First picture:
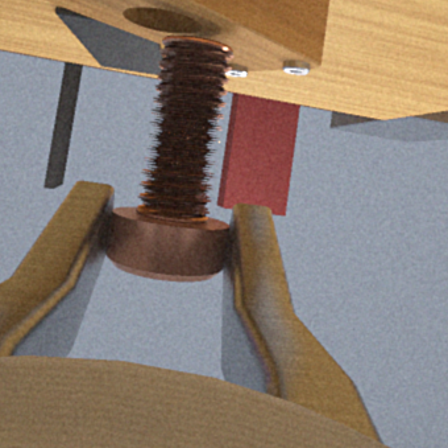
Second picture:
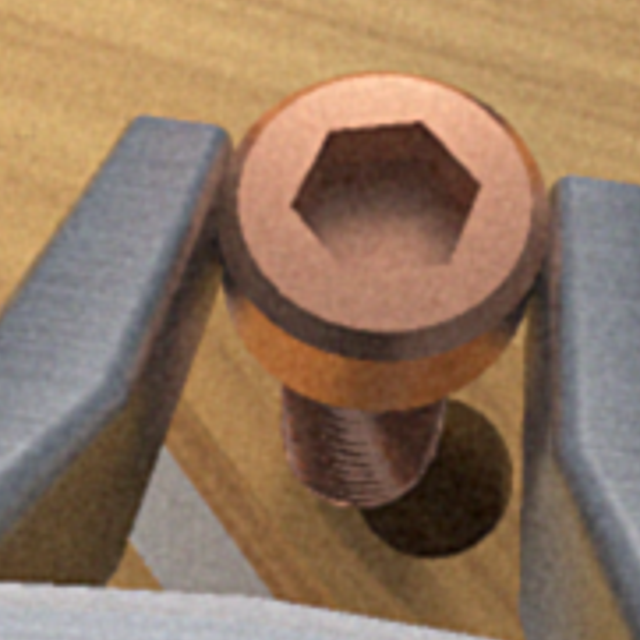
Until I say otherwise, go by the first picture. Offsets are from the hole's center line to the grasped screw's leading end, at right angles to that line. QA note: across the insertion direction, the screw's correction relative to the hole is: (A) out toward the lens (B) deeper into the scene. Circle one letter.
A
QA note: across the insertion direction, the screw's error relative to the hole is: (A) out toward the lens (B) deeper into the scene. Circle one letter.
B
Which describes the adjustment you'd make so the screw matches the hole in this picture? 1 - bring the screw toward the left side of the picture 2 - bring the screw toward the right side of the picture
1
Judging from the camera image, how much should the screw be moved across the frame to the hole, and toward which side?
8 mm toward the left
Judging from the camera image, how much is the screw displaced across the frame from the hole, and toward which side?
8 mm toward the right
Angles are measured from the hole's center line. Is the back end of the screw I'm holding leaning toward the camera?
No.
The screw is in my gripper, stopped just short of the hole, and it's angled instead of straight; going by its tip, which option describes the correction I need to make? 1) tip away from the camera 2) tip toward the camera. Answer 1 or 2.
1
